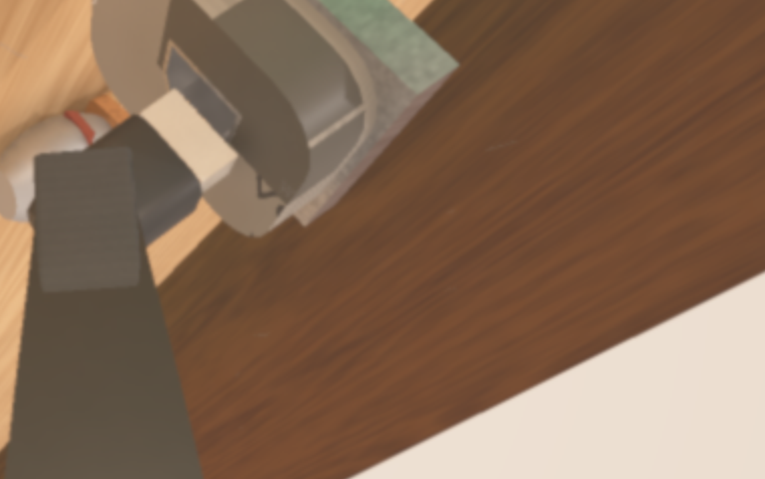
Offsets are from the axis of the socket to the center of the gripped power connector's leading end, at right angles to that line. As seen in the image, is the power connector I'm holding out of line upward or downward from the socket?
downward
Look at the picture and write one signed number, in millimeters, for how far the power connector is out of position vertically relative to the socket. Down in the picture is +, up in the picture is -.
+6 mm
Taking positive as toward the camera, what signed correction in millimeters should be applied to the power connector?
+2 mm
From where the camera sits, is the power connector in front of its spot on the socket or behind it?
behind
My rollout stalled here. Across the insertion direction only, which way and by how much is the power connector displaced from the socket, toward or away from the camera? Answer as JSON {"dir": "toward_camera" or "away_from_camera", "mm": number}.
{"dir": "away_from_camera", "mm": 2}
